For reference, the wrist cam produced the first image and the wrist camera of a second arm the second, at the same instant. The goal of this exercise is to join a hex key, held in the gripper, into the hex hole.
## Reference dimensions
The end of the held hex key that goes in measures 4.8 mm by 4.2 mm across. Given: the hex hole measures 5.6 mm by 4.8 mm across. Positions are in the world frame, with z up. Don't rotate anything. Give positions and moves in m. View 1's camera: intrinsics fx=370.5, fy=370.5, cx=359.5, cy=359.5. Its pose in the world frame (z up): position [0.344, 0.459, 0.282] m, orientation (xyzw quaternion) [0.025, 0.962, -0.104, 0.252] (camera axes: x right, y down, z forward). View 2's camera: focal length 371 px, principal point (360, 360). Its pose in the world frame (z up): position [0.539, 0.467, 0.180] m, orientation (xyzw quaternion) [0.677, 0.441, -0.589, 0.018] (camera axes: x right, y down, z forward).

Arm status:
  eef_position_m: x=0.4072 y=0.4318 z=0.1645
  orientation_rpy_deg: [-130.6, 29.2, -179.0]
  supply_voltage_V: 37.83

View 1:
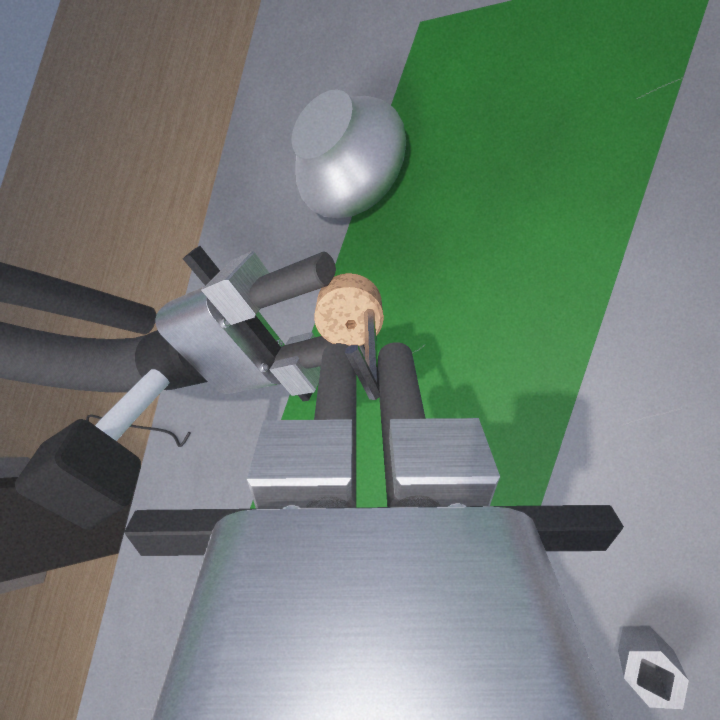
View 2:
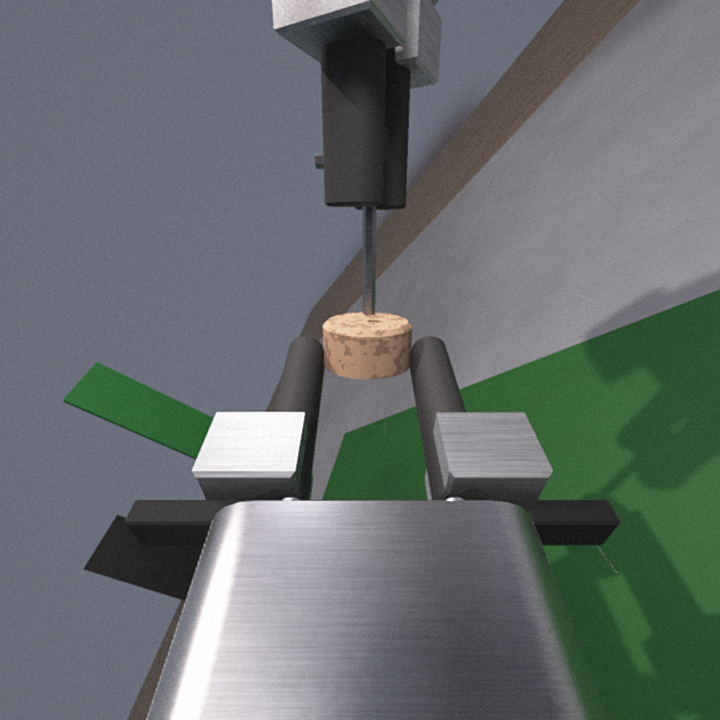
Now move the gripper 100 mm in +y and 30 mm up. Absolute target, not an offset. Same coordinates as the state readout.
x=0.4072 y=0.5318 z=0.1945
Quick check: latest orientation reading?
[-130.6, 29.2, -179.0]
